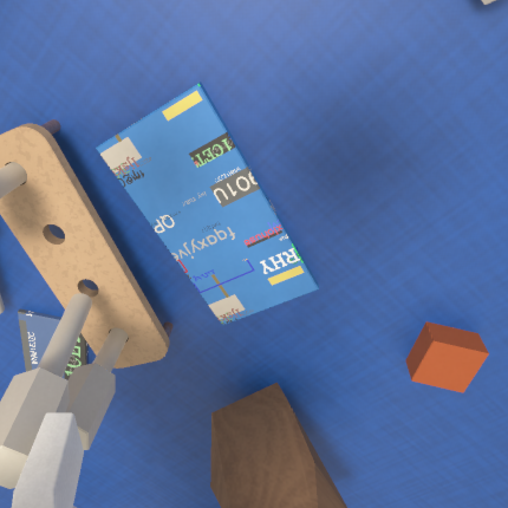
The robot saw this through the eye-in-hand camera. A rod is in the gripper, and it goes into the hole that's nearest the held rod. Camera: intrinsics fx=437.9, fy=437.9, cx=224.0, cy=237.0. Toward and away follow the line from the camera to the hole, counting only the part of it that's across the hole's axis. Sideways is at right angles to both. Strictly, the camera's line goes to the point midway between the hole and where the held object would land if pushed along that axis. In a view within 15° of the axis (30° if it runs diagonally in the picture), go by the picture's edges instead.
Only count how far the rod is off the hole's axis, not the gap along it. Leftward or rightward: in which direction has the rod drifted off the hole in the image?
Rightward
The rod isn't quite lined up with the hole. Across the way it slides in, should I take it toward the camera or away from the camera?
away
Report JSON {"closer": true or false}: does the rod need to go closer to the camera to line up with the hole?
{"closer": false}
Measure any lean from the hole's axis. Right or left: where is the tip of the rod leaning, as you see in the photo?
left
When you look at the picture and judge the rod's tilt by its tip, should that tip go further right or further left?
The tip should go further right.
